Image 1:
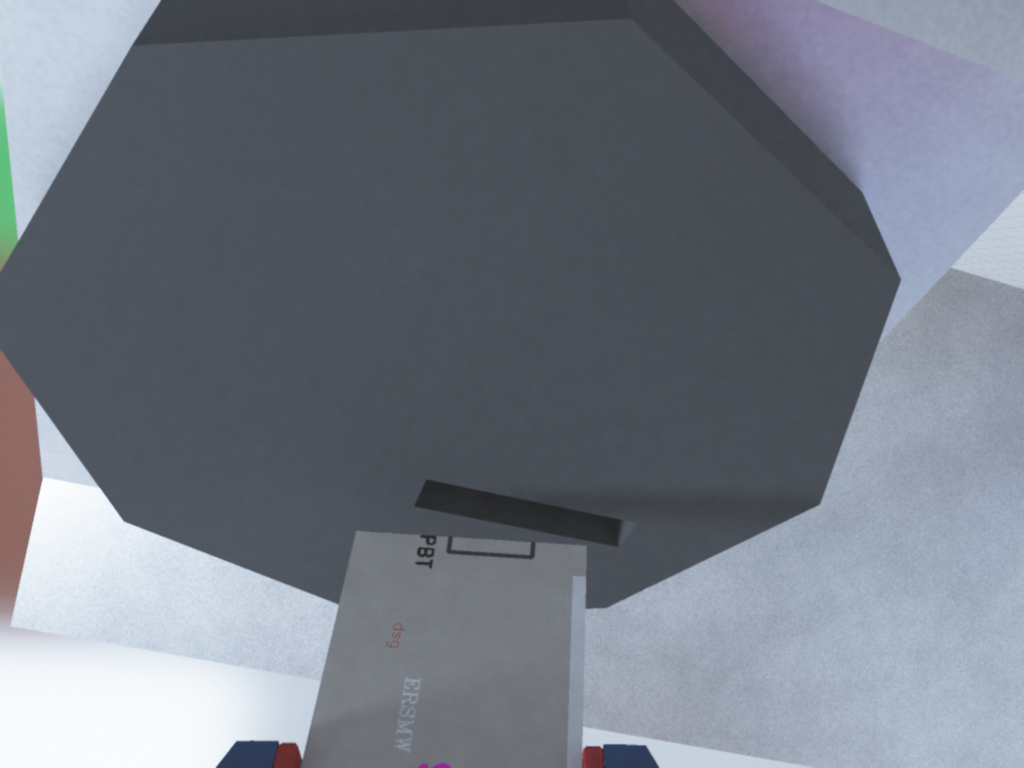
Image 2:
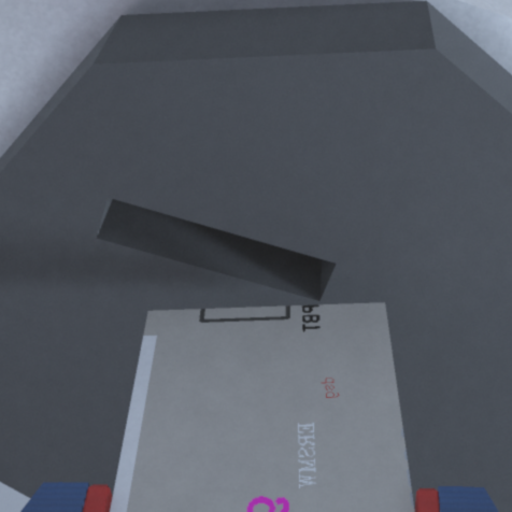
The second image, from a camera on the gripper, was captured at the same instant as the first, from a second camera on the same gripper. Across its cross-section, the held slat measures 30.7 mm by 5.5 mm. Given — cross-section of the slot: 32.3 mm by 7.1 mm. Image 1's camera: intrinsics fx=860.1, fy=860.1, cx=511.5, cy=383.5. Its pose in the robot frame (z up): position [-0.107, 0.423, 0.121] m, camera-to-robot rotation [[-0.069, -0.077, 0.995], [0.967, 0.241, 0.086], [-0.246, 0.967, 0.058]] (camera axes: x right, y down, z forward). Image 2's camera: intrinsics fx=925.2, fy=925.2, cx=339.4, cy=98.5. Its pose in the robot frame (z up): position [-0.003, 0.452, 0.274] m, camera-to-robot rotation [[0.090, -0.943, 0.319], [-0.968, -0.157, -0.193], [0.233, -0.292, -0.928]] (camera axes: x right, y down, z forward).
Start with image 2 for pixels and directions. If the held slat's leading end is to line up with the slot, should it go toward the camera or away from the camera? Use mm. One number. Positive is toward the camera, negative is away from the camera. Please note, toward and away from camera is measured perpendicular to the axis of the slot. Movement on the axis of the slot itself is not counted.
3.5

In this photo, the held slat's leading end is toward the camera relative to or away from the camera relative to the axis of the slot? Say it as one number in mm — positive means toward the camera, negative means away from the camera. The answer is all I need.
-3.5

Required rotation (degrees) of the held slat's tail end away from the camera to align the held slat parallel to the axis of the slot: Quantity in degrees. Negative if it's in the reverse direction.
0

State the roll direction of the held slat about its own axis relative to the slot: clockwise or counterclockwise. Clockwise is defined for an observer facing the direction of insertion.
Counterclockwise

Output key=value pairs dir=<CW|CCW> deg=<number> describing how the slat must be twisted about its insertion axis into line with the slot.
dir=CW deg=19

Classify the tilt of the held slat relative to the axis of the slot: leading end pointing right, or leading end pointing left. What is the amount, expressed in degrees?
Left, 4 degrees
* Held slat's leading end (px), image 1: (471, 548)
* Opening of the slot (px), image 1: (527, 514)
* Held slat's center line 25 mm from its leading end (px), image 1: (448, 734)
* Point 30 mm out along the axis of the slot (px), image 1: (527, 721)
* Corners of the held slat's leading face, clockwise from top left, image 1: (356, 529), (586, 544), (584, 566), (362, 551)
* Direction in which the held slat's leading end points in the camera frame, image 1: [0.08, -0.73, 0.68]
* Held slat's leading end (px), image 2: (268, 321)
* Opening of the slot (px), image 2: (217, 250)
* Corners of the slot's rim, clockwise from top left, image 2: (107, 197), (336, 263), (319, 301), (96, 238)
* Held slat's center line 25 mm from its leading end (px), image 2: (264, 481)
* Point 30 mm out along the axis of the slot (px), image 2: (180, 419)
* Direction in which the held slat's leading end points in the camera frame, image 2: [-0.05, -0.48, 0.88]
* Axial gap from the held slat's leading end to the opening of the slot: 8.7 mm
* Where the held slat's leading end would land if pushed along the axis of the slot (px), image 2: (273, 279)
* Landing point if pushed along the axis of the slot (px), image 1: (474, 495)

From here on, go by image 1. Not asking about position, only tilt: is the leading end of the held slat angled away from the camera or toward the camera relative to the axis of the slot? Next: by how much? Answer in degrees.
Away, 1 degree
